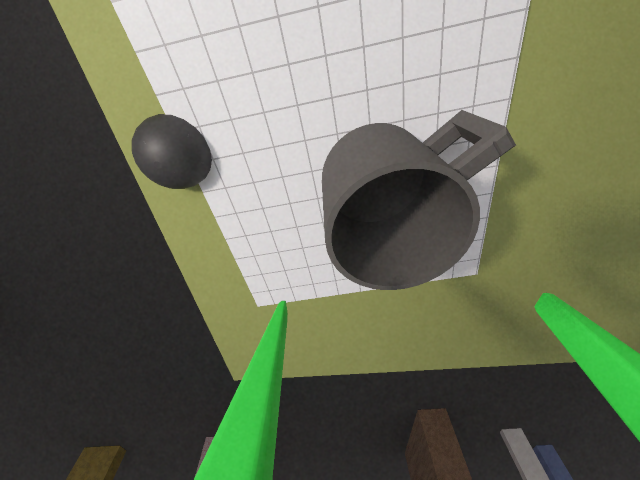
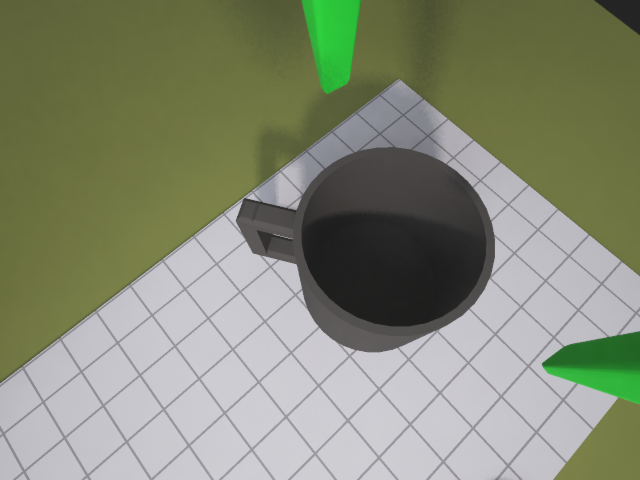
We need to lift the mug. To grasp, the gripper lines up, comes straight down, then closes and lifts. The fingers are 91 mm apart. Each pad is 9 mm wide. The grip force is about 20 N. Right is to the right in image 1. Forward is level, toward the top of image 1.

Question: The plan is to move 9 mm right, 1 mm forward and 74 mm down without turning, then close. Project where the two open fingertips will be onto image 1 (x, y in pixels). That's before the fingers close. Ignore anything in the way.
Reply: (312, 207) and (467, 203)

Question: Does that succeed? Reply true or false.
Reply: true
